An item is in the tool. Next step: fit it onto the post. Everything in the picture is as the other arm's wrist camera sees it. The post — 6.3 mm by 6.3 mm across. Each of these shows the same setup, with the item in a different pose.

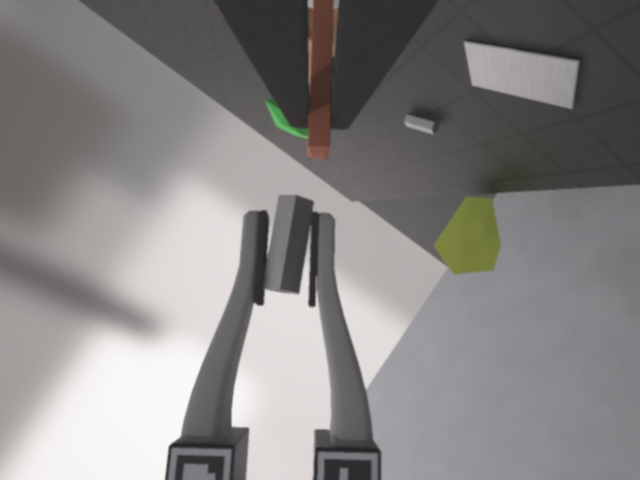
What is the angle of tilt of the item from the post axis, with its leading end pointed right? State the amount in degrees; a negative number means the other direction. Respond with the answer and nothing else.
7

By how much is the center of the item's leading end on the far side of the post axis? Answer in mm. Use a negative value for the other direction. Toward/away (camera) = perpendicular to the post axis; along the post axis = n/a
18.1
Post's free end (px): [318, 156]
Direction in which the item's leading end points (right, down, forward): [0.15, -0.97, 0.20]

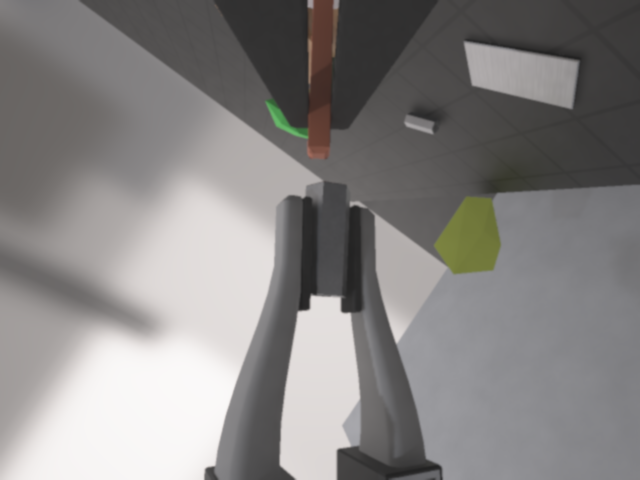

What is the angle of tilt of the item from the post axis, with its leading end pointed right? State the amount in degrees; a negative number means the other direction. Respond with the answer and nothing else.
2

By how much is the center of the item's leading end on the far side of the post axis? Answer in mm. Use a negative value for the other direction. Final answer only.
-0.1
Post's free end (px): [318, 156]
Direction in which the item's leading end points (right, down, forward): [0.06, -0.98, 0.18]

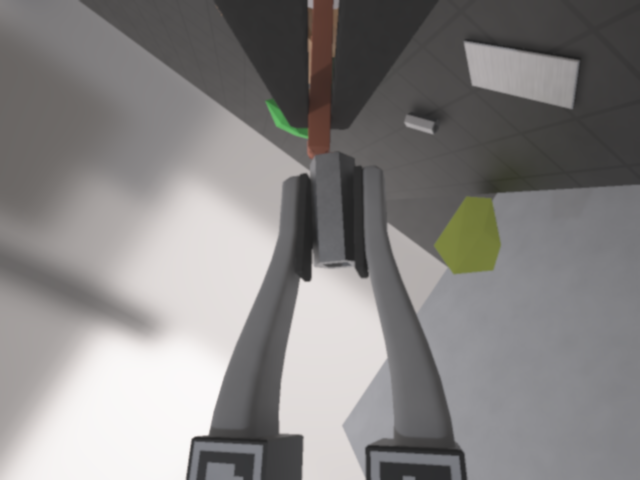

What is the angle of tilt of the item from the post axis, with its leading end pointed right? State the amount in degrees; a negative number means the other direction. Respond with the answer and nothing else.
-4

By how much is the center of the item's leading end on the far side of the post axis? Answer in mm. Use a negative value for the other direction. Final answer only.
-0.6
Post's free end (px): [318, 156]
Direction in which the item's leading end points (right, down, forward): [-0.04, -0.97, 0.22]
